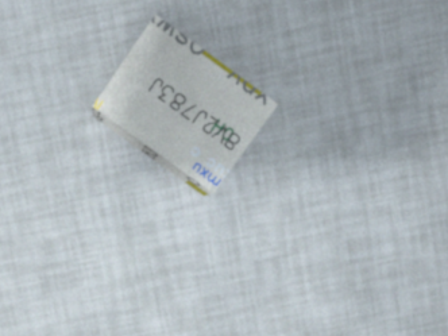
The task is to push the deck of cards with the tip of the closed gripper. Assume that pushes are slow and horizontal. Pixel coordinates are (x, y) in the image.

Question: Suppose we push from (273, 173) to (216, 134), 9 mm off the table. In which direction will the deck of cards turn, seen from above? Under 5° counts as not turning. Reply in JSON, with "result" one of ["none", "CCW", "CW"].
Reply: {"result": "none"}
